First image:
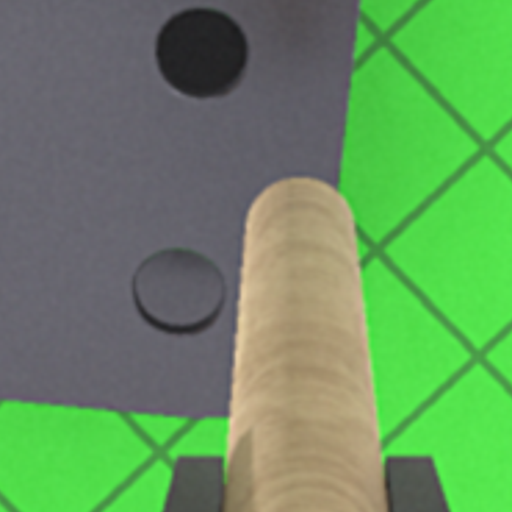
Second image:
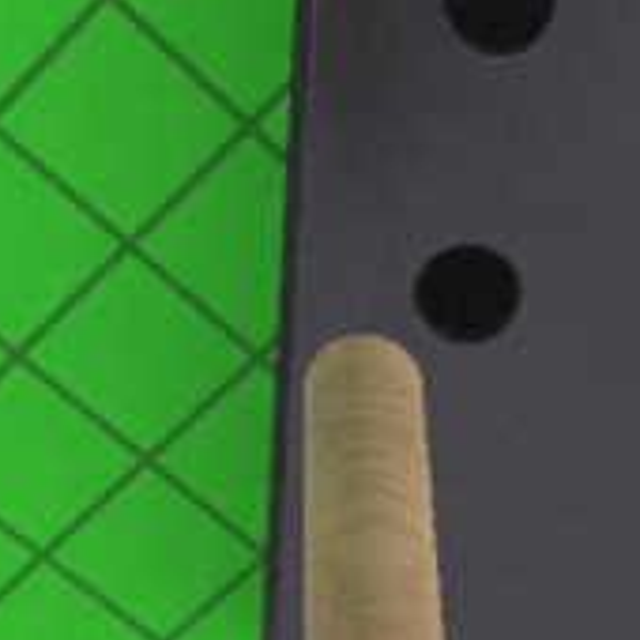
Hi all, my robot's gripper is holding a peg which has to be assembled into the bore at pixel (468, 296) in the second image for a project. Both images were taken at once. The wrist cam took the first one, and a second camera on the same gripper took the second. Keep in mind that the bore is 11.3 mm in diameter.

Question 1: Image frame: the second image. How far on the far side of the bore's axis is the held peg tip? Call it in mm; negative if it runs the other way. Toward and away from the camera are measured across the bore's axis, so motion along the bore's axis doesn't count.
-8.1
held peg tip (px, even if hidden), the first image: (300, 225)
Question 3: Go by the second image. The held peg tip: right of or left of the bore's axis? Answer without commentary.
left
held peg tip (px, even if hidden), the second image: (363, 380)
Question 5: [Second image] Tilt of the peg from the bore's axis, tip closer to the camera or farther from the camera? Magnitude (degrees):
closer, 3°
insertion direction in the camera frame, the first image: [0.00, -0.19, 0.98]
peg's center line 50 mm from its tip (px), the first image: (304, 456)
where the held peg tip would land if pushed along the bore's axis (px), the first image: (296, 113)
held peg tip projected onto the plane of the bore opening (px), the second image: (358, 232)
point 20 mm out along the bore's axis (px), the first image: (192, 103)
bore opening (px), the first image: (201, 54)
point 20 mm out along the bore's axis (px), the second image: (478, 374)
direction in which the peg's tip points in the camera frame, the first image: [0.01, -0.14, 0.99]
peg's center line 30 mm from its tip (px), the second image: (370, 553)
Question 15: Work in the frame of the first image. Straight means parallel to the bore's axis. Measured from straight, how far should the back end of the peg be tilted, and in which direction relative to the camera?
3°, away from the camera
